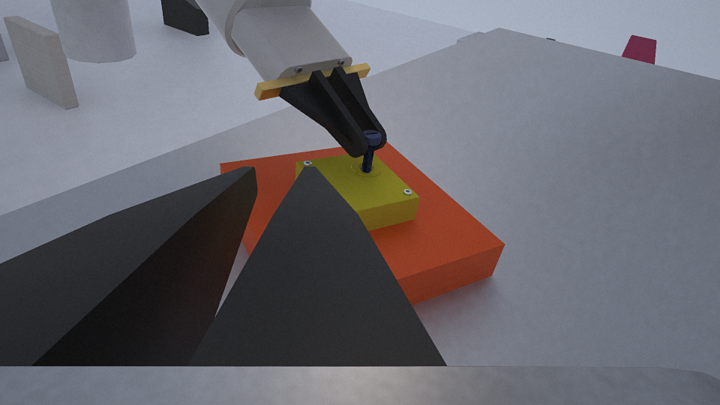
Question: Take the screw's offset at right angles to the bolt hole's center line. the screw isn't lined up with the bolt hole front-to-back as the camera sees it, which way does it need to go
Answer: back, away from the camera
